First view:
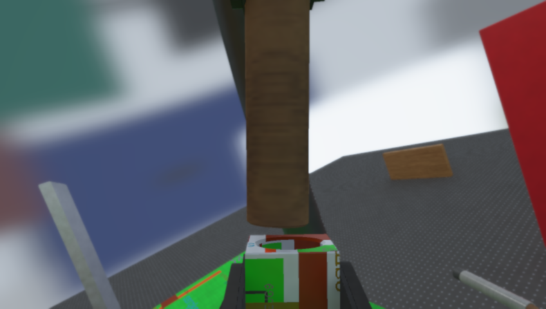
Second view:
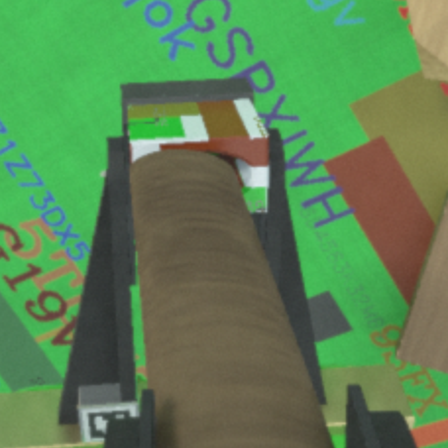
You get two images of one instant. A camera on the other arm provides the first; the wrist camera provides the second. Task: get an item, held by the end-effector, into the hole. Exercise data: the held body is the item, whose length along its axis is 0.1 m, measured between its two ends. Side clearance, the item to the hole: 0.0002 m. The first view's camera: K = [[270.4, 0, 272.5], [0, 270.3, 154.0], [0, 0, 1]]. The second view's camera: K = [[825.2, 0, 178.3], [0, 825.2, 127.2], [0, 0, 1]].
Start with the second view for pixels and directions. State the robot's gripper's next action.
Tilt the item's rear end 2.5 degrees closer to the camera, pivoting on its tip. Twist it 9.4 degrees counterclockwise, as seen from its rear end. Move the item 3.4 mm right and 5.0 mm farther from the camera. Then slide it straight in.
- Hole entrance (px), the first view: (290, 242)
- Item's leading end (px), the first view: (277, 223)
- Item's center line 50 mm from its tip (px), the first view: (277, 87)
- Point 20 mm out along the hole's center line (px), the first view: (289, 186)
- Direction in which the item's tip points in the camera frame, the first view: [0.00, 1.00, 0.06]
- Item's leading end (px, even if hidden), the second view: (182, 172)
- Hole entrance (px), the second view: (200, 178)
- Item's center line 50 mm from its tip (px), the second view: (212, 306)
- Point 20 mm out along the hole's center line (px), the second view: (211, 218)
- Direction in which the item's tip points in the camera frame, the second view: [-0.09, -0.38, 0.92]
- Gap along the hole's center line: 5.6 mm
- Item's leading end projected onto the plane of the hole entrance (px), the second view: (180, 162)
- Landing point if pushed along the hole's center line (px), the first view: (277, 238)
